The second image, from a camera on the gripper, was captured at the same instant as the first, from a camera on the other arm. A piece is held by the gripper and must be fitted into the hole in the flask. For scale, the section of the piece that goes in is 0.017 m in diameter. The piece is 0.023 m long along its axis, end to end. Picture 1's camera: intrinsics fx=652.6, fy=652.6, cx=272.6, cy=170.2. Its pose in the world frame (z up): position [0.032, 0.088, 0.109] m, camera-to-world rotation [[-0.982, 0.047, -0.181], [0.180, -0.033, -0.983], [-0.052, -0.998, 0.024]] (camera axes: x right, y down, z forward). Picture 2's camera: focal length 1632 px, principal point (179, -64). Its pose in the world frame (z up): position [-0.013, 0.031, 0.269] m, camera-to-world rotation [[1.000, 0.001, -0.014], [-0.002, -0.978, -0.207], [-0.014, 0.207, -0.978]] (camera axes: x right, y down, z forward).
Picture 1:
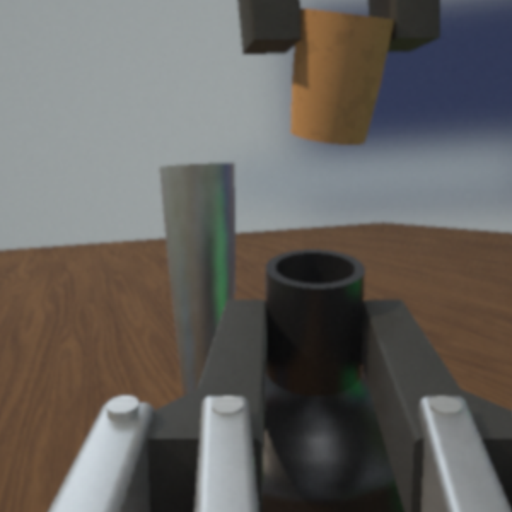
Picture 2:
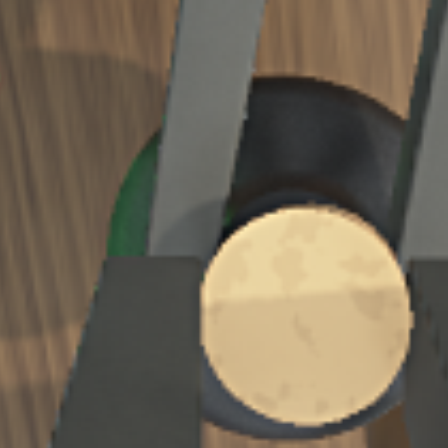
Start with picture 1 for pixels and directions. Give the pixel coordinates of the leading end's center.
(327, 136)

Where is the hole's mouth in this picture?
(315, 267)

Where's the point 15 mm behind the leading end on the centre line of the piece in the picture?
(338, 59)

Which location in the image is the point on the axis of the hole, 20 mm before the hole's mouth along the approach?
(316, 177)

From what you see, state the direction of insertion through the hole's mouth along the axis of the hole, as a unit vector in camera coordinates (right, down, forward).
[0.00, 0.97, 0.25]

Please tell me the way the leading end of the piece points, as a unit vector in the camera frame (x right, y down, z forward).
[-0.12, 0.97, 0.23]

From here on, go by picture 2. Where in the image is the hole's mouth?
(304, 298)

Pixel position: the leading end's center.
(318, 280)

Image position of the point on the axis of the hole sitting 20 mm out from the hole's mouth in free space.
(316, 327)

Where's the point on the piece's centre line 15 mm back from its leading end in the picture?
(309, 302)

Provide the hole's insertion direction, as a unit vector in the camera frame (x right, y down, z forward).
[0.01, 0.07, 1.00]

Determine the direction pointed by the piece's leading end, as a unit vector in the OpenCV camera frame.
[0.14, 0.08, 0.99]

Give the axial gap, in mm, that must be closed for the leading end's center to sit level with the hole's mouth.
30 mm

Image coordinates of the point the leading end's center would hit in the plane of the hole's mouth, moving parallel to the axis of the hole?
(300, 244)

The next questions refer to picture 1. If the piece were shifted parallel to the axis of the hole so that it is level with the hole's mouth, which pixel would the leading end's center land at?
(324, 278)

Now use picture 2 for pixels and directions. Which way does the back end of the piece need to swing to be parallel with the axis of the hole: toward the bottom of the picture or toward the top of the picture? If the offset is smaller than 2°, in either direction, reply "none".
none

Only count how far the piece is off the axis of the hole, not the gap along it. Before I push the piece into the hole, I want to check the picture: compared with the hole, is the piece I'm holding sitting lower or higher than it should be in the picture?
higher
